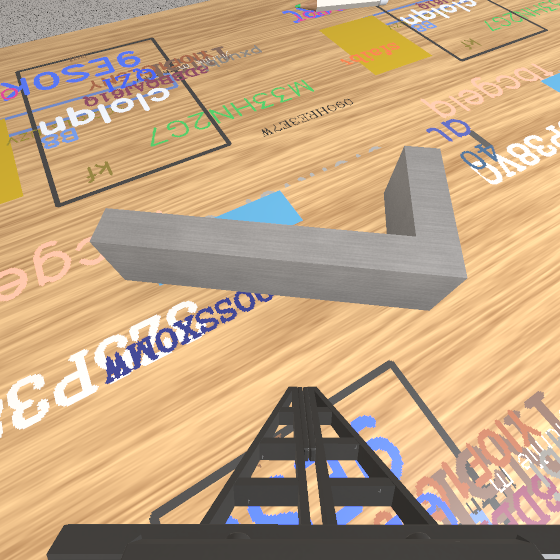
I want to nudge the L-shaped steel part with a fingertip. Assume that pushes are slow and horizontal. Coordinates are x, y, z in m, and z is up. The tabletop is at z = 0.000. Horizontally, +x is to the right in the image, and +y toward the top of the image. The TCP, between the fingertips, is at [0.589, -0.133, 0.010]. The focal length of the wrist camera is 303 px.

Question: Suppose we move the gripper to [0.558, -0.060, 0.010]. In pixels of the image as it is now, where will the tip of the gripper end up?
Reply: [235, 237]

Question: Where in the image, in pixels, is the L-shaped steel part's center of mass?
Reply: [316, 247]

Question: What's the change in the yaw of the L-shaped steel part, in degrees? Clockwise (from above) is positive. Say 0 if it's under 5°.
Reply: 18
